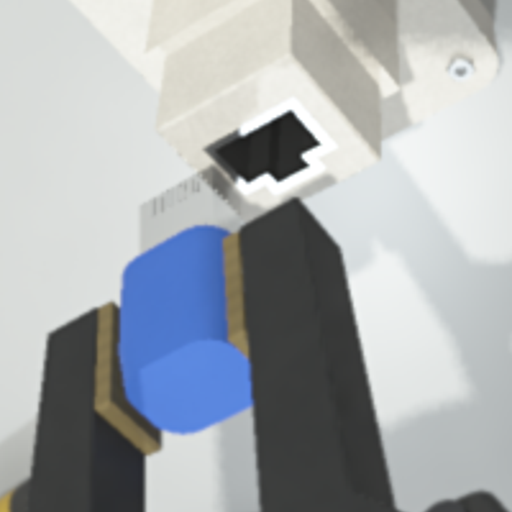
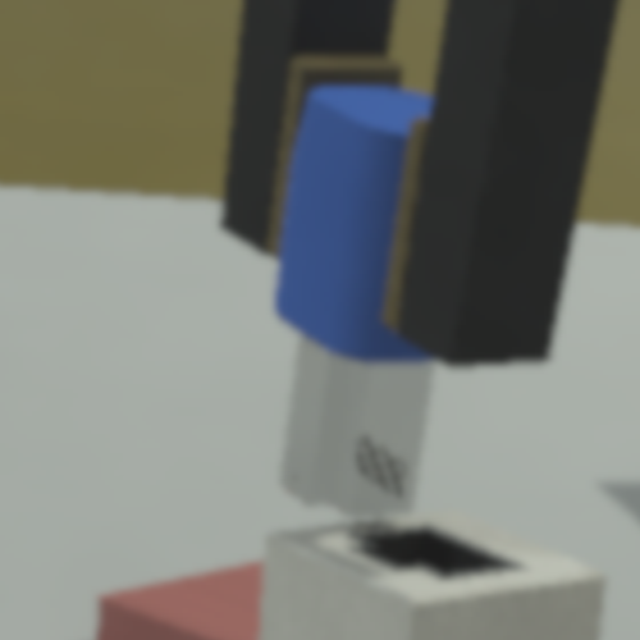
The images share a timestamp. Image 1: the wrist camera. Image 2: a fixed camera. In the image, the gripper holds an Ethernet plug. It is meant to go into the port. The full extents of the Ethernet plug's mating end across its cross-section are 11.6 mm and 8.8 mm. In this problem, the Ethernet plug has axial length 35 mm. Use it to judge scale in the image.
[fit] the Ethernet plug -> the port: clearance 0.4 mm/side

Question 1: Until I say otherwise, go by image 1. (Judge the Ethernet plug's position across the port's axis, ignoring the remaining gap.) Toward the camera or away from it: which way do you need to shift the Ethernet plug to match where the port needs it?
Toward
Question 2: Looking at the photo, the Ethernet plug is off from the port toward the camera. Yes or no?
No
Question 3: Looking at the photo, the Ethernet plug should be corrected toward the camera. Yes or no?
Yes
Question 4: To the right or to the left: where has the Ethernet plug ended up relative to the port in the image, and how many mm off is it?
To the left, 9.8 mm
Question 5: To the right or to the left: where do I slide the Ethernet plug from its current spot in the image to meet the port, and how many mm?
To the right, 9.8 mm
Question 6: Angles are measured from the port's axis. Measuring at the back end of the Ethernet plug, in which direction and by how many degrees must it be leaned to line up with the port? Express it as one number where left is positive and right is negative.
+5.1°
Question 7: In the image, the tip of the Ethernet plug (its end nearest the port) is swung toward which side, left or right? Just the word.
left
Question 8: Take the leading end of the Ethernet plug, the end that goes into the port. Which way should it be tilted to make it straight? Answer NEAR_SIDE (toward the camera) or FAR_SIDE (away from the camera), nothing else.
NEAR_SIDE
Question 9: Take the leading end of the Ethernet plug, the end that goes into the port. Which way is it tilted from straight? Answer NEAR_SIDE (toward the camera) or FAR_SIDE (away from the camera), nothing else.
FAR_SIDE
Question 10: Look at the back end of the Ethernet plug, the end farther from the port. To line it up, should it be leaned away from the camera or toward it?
Away
